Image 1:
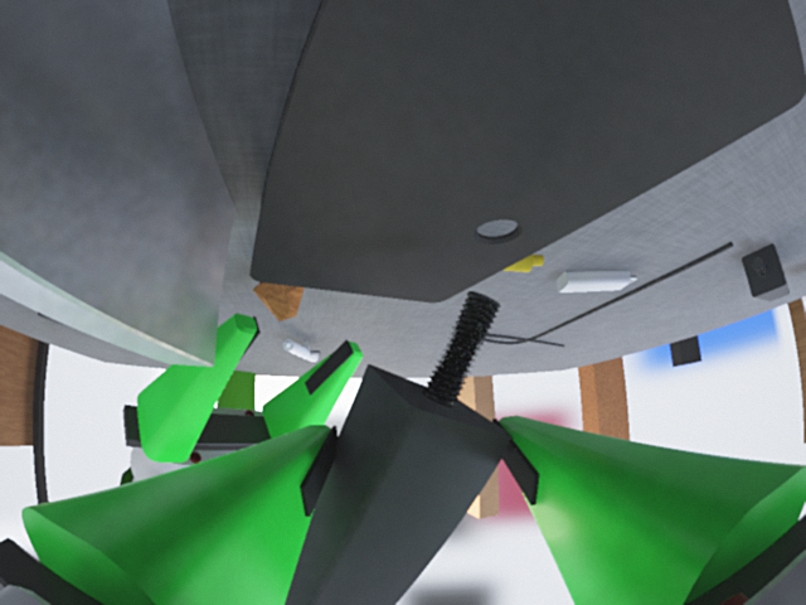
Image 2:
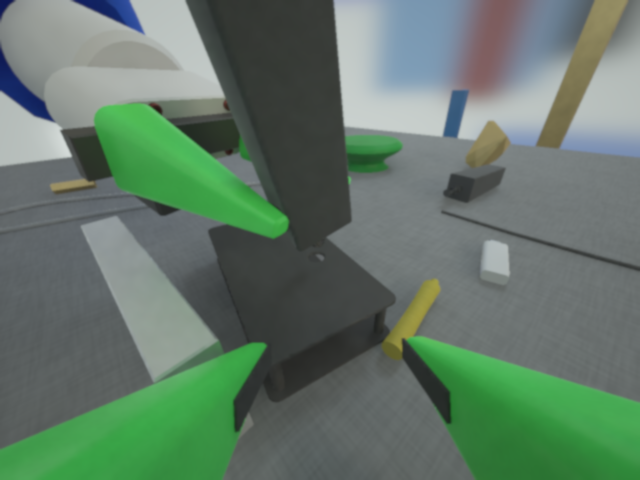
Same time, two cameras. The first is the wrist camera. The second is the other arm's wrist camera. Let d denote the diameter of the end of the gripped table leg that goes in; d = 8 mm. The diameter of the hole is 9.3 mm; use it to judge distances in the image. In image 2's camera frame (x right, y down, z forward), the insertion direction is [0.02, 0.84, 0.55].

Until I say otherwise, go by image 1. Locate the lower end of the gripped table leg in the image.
(484, 298)
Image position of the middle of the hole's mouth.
(498, 232)
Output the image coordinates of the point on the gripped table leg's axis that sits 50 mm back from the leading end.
(386, 499)
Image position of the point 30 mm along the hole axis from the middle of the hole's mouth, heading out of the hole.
(516, 372)
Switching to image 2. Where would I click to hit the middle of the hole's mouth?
(315, 256)
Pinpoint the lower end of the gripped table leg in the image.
(317, 241)
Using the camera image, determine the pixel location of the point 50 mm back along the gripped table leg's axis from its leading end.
(299, 169)
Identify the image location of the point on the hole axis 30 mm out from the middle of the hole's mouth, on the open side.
(313, 207)
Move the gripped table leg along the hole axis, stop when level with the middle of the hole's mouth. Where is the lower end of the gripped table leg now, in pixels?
(318, 262)
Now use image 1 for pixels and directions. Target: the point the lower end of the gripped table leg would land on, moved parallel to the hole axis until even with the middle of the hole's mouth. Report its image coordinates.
(477, 242)
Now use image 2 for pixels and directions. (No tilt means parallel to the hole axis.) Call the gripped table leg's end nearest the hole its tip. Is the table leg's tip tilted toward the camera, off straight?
No.
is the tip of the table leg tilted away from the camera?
yes
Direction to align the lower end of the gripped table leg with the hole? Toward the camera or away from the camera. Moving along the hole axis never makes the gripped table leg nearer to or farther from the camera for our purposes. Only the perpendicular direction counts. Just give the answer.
Away
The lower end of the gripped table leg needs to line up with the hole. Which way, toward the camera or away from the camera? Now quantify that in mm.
Away, 5.6 mm
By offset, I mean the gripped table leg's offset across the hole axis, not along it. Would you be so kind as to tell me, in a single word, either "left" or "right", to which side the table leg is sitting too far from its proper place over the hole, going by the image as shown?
right
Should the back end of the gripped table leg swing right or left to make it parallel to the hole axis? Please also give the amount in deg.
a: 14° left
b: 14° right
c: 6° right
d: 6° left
c
